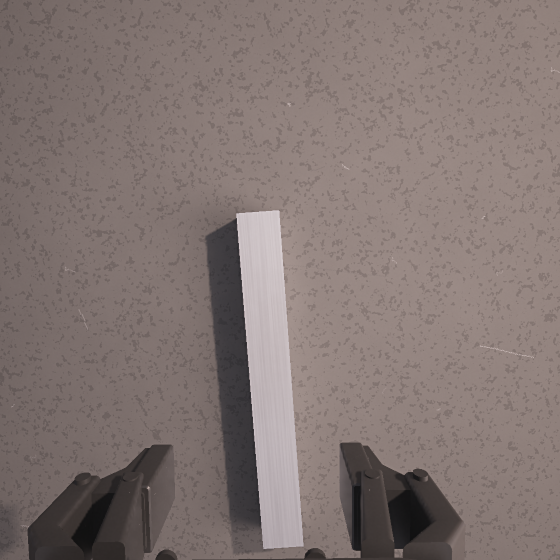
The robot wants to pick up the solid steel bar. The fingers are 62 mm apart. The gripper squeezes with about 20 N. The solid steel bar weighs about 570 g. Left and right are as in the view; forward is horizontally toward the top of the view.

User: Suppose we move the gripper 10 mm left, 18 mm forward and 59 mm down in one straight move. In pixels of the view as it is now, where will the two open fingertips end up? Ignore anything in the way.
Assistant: [187, 373] and [303, 372]

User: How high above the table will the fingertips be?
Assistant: 25 mm

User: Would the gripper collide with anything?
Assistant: No

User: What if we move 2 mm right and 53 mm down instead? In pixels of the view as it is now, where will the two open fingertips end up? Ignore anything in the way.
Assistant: [207, 412] and [326, 410]

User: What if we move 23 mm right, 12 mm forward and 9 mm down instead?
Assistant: [237, 431] and [392, 429]

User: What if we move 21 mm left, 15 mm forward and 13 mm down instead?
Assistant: [132, 418] and [284, 417]

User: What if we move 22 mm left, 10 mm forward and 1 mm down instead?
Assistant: [117, 444] and [281, 442]

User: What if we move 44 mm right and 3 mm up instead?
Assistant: [292, 477] and [460, 475]

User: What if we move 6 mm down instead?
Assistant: [178, 463] and [336, 461]

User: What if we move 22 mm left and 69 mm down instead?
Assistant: [171, 399] and [281, 398]

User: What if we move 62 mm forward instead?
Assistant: [171, 309] and [341, 306]
